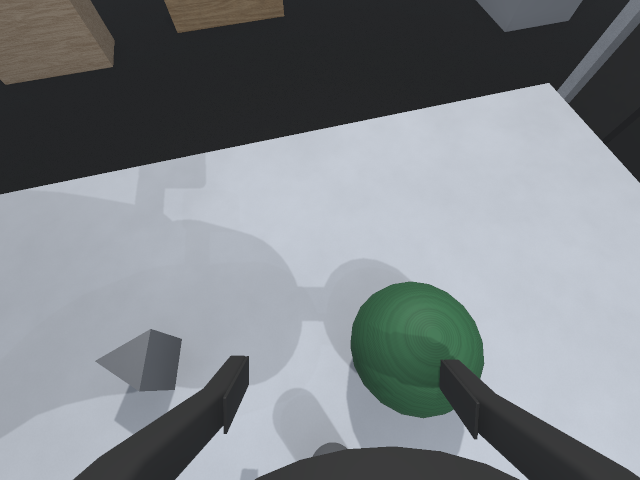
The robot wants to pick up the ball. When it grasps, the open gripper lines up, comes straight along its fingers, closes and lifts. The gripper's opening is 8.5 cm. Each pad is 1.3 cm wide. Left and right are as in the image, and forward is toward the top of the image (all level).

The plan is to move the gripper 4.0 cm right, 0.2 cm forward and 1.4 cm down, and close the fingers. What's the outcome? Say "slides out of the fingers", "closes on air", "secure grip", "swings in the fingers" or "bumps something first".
slides out of the fingers
